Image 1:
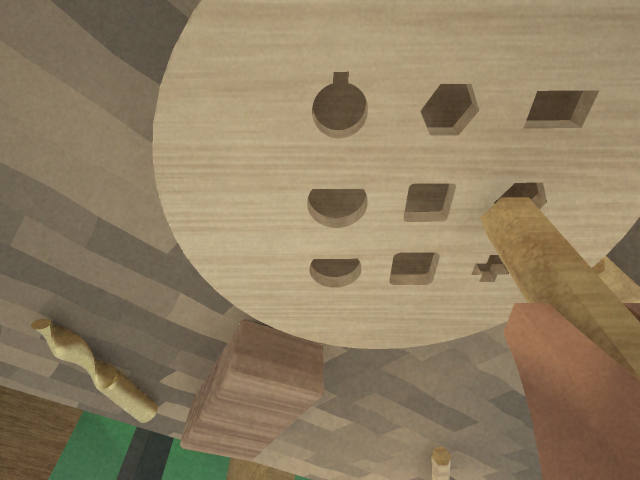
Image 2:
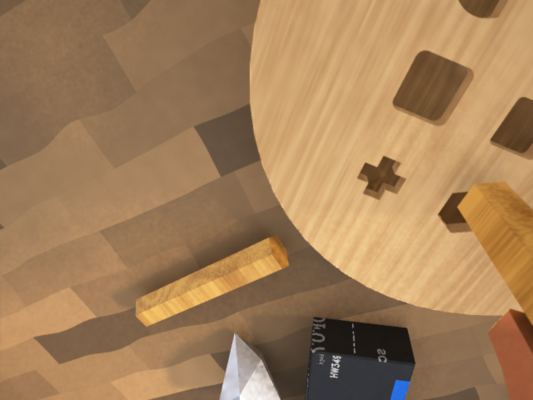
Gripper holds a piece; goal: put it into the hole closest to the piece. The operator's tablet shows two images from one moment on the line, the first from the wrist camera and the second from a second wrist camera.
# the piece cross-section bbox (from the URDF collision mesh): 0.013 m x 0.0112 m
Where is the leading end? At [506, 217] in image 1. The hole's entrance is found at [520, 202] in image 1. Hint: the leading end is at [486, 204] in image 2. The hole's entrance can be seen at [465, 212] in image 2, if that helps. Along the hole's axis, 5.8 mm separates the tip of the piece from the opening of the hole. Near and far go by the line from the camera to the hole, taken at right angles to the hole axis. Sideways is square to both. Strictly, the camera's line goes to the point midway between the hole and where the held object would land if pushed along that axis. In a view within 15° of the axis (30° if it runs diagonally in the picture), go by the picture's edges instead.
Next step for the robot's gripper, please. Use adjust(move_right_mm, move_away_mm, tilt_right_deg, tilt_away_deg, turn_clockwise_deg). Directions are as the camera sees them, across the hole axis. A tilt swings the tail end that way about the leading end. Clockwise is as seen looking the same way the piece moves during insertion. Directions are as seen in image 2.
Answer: adjust(-4.8, 3.0, 0, -1, -1)
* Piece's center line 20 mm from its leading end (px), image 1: [549, 275]
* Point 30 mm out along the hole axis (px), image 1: [590, 291]
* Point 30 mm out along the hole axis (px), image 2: [516, 291]
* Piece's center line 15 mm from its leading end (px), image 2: [515, 240]
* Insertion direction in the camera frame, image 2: [0.13, -0.47, 0.87]
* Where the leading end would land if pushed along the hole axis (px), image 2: [478, 193]
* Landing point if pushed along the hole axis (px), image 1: [497, 204]
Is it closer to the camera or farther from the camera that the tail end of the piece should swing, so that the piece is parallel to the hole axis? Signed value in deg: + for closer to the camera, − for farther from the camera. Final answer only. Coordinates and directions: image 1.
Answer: -1
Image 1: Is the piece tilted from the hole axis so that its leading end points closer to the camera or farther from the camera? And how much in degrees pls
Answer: 1° farther
